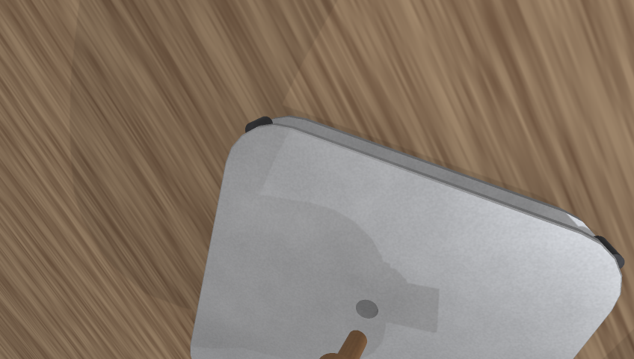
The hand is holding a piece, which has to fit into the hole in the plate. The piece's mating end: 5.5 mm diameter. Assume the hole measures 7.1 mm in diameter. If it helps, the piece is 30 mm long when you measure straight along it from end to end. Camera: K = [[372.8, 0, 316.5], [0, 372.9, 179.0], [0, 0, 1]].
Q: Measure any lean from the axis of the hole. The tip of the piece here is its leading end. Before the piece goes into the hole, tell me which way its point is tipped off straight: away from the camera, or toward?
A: Away
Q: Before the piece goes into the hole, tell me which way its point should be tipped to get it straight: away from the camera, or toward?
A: Toward
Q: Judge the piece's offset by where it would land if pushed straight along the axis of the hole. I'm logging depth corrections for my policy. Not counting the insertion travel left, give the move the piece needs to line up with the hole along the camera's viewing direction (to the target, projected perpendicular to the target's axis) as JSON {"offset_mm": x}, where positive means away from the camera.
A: {"offset_mm": 0.6}
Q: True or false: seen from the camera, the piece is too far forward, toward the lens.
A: True
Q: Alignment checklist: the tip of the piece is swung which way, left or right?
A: right
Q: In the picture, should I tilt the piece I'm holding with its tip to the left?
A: Yes
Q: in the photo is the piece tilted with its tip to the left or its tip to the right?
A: right
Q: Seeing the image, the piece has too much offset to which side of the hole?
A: The left
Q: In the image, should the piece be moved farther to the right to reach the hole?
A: Yes
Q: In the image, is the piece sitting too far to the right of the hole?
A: No
